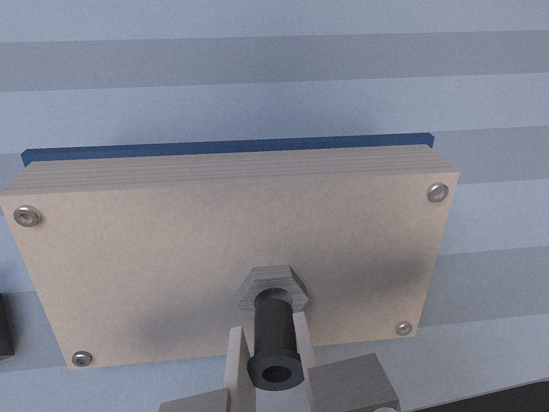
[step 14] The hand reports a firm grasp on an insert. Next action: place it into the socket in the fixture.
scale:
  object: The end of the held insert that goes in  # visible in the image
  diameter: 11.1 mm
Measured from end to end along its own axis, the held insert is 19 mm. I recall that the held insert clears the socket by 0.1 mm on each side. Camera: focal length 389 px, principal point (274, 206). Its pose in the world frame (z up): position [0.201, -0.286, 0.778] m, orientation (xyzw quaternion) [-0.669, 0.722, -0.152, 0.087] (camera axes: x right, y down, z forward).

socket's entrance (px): (273, 302)
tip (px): (273, 312)
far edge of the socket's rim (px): (275, 315)
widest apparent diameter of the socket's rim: 39 px
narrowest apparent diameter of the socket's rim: 28 px
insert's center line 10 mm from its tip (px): (275, 342)
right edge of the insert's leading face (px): (293, 310)
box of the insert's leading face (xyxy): [254, 298, 292, 324]
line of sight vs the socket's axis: 45°
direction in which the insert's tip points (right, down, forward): [-0.04, -0.58, 0.82]
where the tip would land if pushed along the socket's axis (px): (272, 303)

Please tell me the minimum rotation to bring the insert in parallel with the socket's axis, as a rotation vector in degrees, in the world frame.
[3, 4, 3]

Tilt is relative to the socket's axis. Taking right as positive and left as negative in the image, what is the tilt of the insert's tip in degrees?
5°

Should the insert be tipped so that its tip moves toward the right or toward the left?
Its tip should move toward the left.

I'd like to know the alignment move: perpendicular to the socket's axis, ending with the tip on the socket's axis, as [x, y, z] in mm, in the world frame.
[0.2, -0.3, 0.3]

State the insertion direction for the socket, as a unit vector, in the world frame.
[0.77, 0.00, -0.64]

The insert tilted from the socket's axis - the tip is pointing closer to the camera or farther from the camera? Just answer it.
closer

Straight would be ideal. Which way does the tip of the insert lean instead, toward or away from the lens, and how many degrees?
Toward the lens, 4°
